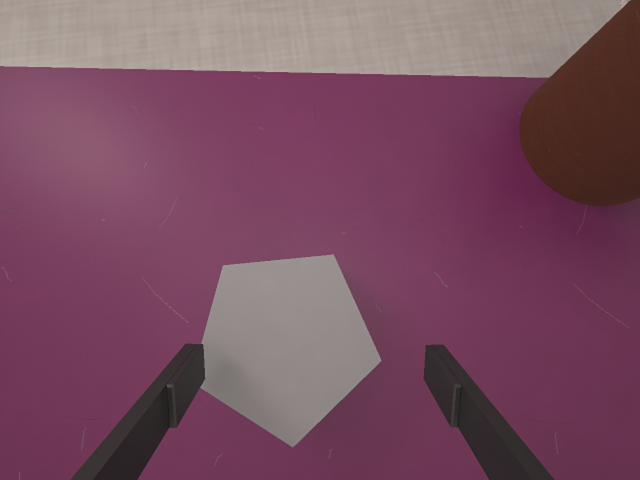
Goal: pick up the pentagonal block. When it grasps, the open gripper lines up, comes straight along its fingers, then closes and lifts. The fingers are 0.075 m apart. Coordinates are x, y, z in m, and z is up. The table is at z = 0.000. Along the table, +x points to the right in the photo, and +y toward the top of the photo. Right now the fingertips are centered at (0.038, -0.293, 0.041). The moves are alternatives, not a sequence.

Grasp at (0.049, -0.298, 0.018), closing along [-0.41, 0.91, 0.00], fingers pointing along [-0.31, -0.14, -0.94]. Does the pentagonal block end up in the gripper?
No

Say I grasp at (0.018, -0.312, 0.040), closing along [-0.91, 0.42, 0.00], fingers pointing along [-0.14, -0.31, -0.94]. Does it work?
No.
